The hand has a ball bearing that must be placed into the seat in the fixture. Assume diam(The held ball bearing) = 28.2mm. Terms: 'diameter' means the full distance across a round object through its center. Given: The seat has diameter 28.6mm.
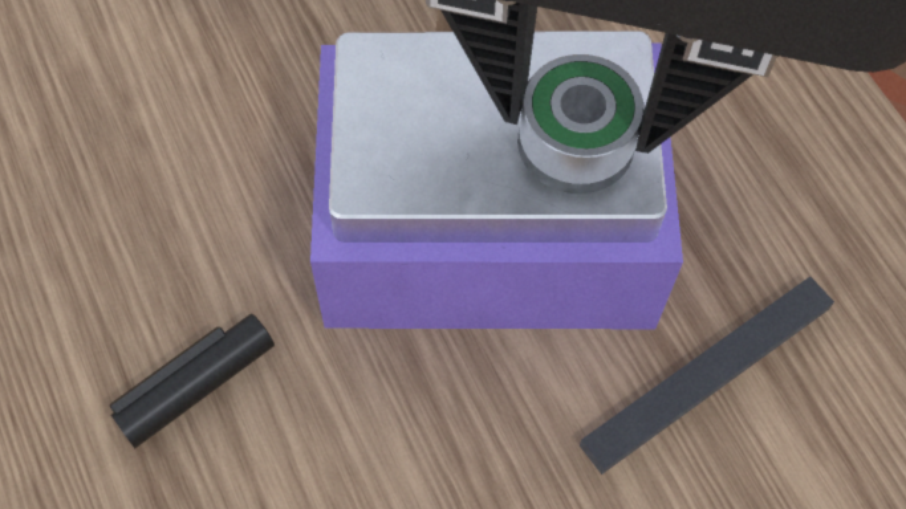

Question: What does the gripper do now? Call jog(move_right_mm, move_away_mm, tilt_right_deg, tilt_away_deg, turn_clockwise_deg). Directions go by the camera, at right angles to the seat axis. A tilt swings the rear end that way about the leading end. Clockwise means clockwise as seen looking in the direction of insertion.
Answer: jog(0.0, 0.0, 0, 0, 0)
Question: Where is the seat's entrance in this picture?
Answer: [576, 141]
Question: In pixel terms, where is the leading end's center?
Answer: [577, 132]
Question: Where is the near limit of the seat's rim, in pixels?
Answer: [566, 192]
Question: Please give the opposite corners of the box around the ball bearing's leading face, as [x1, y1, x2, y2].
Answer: [519, 83, 636, 183]
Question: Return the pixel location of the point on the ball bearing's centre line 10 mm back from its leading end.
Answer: [582, 111]
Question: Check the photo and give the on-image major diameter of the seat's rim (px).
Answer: 118 px
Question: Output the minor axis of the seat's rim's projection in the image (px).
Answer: 100 px
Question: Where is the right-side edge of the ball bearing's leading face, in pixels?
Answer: [635, 143]
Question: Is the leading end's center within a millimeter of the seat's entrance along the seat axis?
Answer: No
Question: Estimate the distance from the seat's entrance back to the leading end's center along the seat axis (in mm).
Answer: 5 mm
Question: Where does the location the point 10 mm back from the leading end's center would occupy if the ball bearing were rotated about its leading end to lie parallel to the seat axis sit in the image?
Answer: [582, 111]
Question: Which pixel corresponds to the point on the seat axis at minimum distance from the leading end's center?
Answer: [577, 132]
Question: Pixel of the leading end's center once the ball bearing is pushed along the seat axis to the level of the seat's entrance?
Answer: [576, 141]
